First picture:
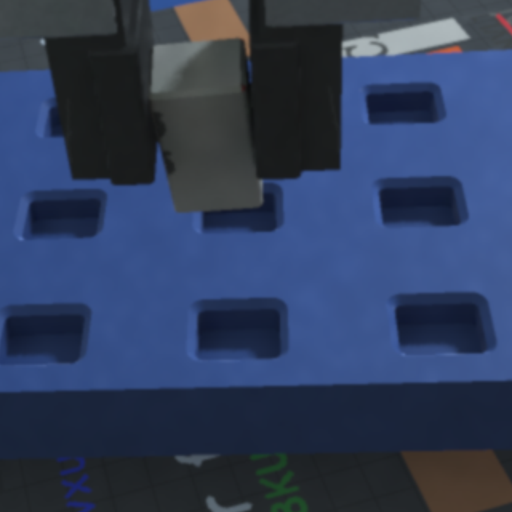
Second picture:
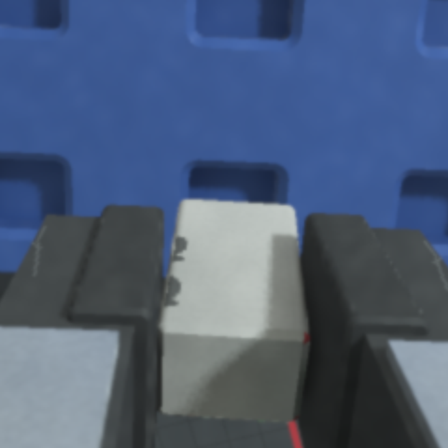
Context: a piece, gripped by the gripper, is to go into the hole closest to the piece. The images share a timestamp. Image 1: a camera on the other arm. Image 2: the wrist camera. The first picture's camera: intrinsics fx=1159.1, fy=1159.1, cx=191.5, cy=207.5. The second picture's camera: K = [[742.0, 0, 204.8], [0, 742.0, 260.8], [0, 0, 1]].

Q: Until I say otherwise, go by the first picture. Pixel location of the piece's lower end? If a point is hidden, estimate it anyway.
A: (218, 186)

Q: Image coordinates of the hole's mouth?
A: (237, 328)

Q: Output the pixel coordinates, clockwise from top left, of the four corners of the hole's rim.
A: (196, 305), (279, 302), (280, 352), (194, 355)

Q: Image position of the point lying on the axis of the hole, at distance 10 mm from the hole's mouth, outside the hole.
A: (235, 293)

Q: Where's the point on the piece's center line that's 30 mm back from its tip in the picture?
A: (196, 68)

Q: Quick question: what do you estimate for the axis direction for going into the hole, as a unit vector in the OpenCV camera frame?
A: [0.07, 0.75, 0.66]

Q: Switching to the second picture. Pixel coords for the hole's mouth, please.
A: (232, 205)

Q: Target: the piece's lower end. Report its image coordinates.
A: (234, 239)

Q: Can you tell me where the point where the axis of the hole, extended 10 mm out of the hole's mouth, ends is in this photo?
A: (236, 221)

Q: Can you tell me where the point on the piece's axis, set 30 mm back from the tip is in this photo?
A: (230, 373)

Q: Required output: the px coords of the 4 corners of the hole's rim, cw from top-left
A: (189, 168), (280, 172), (274, 241), (186, 237)

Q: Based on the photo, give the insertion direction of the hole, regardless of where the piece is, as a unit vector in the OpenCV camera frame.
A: [-0.02, -0.35, 0.94]

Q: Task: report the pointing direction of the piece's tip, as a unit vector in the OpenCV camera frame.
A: [0.05, -0.50, 0.86]

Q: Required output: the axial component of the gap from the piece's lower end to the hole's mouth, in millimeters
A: 33.3 mm

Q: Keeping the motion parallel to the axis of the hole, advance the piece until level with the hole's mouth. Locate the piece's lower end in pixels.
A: (224, 180)

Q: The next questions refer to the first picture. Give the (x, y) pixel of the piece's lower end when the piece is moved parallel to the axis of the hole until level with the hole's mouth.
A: (228, 311)

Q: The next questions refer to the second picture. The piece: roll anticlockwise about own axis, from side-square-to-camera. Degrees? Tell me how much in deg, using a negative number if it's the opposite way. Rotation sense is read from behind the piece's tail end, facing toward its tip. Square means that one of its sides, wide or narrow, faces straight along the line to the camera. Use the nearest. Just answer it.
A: -2

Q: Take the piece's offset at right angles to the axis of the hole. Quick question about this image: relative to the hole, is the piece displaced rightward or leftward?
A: It's displaced leftward.

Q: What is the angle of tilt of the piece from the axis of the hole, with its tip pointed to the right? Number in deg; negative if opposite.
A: 6

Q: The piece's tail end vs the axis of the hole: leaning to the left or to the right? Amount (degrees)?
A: Left, 6°

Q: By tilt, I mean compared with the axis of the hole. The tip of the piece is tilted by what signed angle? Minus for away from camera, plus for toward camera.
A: +9°

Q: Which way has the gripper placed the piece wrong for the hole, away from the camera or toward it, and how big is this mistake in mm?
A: Toward the camera, 4.9 mm.

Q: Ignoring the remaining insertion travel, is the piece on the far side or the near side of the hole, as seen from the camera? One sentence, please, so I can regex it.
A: It is on the near side.
